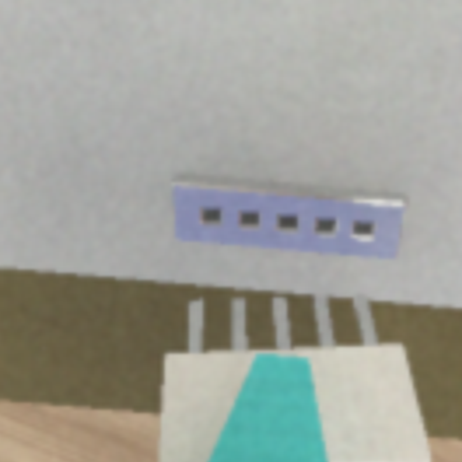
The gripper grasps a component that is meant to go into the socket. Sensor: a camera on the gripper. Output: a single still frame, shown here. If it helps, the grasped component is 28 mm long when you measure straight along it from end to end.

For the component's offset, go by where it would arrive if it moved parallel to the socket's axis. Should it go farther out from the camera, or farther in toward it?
Farther in toward the camera, 2.3 mm.
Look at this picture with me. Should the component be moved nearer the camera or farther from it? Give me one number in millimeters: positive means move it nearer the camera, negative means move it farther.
+2.3 mm
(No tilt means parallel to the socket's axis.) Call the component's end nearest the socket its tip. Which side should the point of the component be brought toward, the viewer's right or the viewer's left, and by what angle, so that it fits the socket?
The viewer's right, 8.2°
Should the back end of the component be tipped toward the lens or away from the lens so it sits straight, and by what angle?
Away from the lens, 7.7°
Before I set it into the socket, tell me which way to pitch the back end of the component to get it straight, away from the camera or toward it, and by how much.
Away from the camera by 7.7°
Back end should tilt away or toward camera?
away
